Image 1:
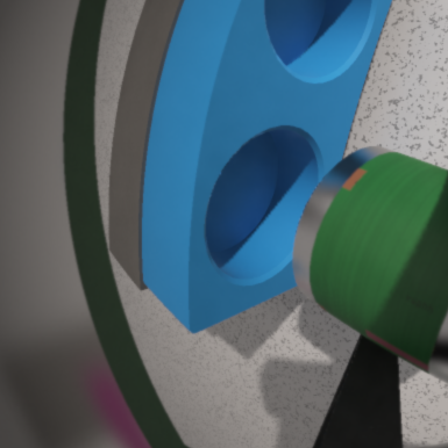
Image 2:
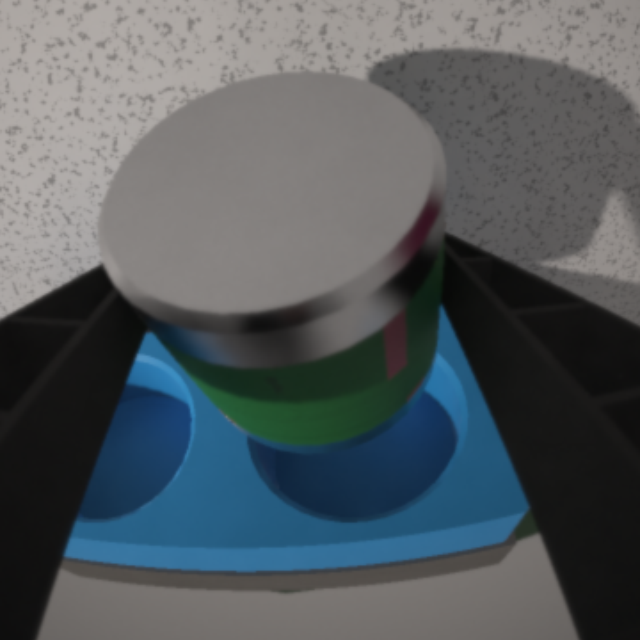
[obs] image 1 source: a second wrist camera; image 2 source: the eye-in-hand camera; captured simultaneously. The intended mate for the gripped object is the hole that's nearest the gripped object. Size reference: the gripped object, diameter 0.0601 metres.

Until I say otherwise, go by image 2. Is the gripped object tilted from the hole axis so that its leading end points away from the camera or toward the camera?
Away
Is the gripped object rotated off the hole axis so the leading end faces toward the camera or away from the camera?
Away
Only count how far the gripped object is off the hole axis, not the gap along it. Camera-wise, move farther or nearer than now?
Nearer
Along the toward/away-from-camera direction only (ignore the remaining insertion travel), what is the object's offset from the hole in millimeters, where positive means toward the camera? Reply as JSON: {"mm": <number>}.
{"mm": -6.1}
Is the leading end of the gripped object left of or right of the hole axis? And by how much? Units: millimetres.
Left, 4.5 mm
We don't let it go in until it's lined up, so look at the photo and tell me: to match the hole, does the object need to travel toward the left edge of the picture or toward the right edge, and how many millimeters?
Toward the right edge, 4.5 mm
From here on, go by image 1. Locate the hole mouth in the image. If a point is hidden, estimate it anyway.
(273, 209)
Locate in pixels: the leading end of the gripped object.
(351, 226)
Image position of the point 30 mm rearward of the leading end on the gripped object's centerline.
(424, 261)
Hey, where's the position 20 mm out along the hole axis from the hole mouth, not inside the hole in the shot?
(311, 228)
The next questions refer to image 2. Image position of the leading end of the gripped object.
(318, 343)
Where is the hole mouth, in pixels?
(355, 416)
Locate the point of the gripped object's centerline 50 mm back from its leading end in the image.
(275, 212)
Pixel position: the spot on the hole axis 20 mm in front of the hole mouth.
(347, 384)
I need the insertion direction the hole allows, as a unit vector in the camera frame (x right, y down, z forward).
[0.20, 0.77, 0.60]
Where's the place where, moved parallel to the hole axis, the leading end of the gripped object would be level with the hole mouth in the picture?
(336, 403)
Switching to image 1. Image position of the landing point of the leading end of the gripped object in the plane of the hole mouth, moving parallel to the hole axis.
(284, 195)
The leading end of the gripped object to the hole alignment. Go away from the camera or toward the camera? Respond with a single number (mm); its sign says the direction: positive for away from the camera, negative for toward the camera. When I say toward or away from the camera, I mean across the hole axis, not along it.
-2.9
